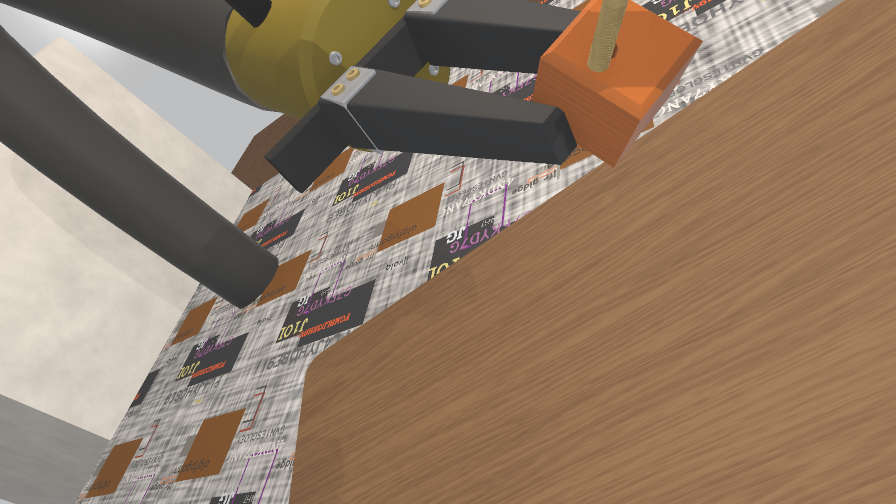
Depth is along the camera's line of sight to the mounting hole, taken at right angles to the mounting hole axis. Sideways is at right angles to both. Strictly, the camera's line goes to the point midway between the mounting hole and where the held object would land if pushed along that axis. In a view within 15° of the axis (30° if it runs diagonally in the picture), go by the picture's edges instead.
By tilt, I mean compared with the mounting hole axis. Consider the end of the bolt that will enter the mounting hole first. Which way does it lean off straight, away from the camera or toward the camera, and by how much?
Toward the camera, 3.8°

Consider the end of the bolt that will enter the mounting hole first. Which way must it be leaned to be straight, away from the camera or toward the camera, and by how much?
Away from the camera, 3.8°

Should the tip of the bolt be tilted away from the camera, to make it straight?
Yes

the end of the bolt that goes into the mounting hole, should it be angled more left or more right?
left

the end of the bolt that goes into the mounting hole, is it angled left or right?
right

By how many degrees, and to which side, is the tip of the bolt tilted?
3.2° to the right

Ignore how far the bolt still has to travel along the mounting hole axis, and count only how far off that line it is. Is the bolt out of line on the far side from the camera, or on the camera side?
On the camera side, 4.9 mm.

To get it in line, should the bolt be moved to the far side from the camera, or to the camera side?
To the far side from the camera, 4.9 mm.

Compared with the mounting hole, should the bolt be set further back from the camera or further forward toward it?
Further back
